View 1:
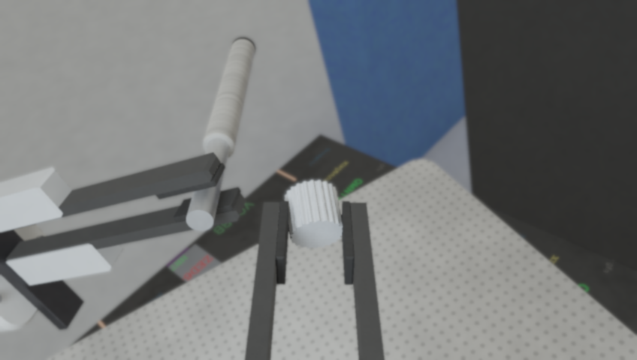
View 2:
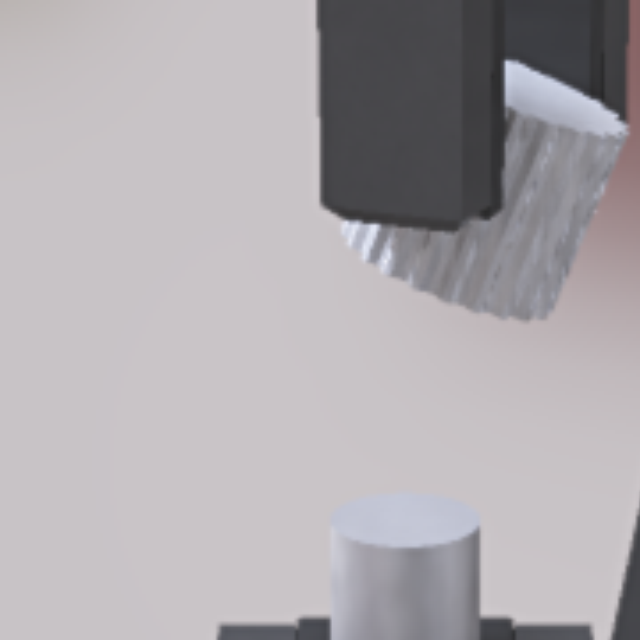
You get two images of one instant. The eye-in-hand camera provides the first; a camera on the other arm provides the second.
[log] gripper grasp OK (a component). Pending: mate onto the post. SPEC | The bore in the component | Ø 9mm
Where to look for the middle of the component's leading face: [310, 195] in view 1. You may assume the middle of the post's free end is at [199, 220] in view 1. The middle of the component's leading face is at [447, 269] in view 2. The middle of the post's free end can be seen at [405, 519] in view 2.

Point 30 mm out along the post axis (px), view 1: [182, 289]
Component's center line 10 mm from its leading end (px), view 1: [315, 223]
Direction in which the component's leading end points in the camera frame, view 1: [-0.14, -0.81, 0.57]
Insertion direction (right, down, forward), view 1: [0.00, -0.58, 0.82]
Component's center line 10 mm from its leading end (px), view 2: [500, 139]
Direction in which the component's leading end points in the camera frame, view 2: [-0.36, 0.87, 0.33]
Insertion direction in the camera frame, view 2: [0.00, 0.94, 0.34]
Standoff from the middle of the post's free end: 4.1 mm
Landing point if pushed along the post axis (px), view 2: [446, 325]
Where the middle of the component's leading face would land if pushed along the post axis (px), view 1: [310, 187]

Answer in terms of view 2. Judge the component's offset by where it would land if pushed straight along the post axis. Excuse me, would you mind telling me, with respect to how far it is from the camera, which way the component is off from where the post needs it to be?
Too far from the camera

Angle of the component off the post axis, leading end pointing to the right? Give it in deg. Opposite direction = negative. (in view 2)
-21

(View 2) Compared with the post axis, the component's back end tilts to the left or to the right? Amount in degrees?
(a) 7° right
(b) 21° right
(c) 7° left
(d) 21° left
b

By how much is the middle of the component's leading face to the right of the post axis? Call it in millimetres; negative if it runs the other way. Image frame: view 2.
2.6

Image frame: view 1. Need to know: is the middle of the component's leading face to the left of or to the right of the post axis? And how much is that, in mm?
Right, 32.7 mm

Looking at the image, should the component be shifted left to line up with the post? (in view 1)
Yes
